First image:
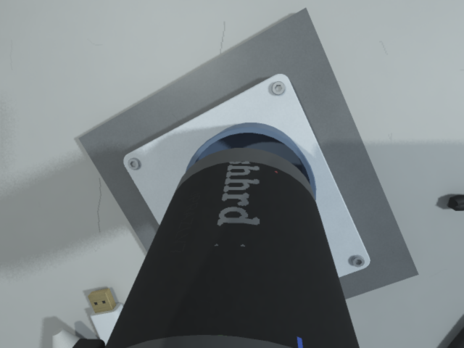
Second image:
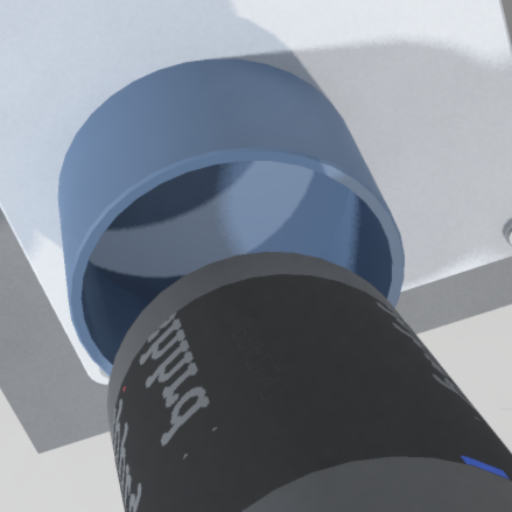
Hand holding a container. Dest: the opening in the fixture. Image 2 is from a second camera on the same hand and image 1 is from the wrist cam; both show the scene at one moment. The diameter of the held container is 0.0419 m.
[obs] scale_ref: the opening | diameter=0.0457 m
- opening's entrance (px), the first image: (247, 194)
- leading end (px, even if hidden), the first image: (243, 207)
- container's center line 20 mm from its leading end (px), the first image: (240, 256)
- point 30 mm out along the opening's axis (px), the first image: (241, 229)
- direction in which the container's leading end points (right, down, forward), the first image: [0.08, -0.51, 0.86]
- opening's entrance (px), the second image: (236, 290)
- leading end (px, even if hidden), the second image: (260, 392)
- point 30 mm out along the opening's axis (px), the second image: (281, 445)
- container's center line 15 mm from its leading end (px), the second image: (288, 451)
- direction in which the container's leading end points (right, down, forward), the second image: [-0.02, -0.24, 0.97]
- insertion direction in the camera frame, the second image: [-0.03, -0.50, 0.86]
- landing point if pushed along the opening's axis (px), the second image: (234, 300)
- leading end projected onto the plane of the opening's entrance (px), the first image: (247, 189)
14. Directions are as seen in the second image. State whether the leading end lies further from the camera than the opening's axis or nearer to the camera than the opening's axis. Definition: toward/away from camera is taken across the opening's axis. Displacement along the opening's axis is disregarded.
further
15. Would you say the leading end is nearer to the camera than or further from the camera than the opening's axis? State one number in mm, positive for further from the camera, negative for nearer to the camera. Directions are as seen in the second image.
1.9
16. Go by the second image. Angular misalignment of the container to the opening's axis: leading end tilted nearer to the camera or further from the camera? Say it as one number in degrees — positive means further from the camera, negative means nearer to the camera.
16
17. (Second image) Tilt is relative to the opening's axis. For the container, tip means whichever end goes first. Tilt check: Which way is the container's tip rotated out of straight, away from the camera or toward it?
The tip is rotated 16° away from the camera.
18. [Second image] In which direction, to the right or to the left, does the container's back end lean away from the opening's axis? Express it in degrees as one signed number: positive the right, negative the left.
5
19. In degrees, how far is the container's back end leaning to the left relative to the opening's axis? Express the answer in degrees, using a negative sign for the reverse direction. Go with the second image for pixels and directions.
-5
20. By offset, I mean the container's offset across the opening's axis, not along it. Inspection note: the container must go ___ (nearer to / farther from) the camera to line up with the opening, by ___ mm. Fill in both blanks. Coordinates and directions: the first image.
Farther from, 2.0 mm
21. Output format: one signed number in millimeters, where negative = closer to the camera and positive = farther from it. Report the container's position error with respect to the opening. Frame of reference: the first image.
-2.0
